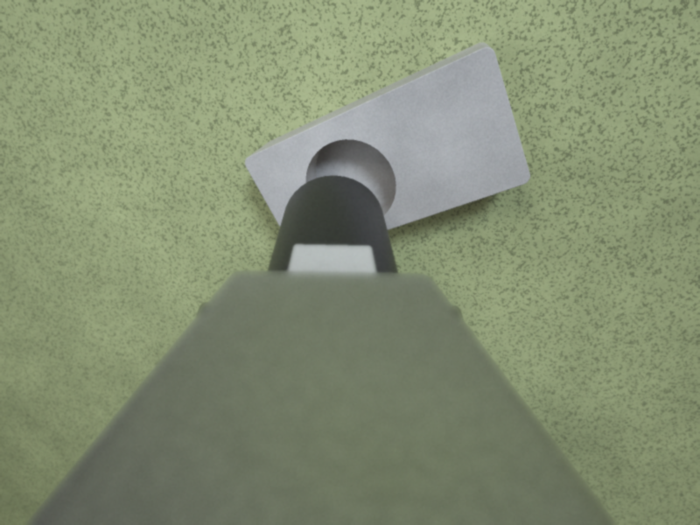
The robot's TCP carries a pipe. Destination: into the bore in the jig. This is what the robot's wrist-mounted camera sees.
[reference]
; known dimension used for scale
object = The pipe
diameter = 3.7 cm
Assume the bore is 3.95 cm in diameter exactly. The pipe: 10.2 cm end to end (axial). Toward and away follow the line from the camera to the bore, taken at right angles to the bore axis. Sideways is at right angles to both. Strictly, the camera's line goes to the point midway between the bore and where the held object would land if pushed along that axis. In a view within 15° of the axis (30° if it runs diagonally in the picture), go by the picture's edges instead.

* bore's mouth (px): (350, 185)
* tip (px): (333, 224)
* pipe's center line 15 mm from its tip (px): (333, 242)
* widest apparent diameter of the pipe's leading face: 100 px
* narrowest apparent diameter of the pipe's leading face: 92 px
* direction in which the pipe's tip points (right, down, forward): [-0.03, -0.47, 0.88]
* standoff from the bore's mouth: 0.0330 m
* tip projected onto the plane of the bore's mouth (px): (351, 192)
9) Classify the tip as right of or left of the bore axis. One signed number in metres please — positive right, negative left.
0.0018
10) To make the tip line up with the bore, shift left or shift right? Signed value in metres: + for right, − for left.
-0.0018
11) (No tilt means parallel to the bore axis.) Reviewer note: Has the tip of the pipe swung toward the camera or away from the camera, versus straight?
The tip has swung 8° away from the camera.
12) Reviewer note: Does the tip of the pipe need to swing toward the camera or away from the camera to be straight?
The tip needs to swing 8° toward the camera.
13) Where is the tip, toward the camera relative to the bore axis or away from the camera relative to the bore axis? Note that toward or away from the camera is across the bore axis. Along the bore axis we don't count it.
away
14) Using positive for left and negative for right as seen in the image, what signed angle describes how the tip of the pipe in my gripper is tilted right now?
10°
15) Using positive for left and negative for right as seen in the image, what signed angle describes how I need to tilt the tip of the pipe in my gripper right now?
-10°
